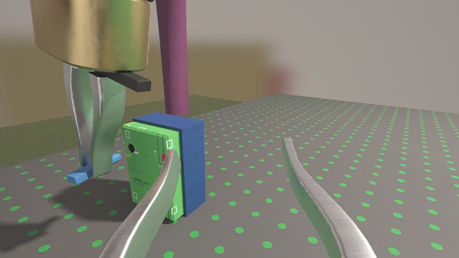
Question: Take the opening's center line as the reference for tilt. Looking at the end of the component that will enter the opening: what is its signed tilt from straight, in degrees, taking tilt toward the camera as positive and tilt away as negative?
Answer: -5°
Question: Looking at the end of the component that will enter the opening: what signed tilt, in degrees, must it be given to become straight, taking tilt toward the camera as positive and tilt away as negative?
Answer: 5°
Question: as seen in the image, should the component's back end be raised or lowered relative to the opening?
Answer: it should be raised.
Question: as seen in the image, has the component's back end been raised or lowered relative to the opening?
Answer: it's been lowered.
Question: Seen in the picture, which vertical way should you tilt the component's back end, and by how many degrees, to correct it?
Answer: Up, 5°
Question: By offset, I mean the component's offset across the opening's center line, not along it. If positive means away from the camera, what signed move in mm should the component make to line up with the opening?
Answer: +5.0 mm
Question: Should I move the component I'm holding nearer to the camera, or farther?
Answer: I should move it farther.
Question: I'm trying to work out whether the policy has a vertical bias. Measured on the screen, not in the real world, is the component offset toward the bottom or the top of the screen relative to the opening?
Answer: Bottom
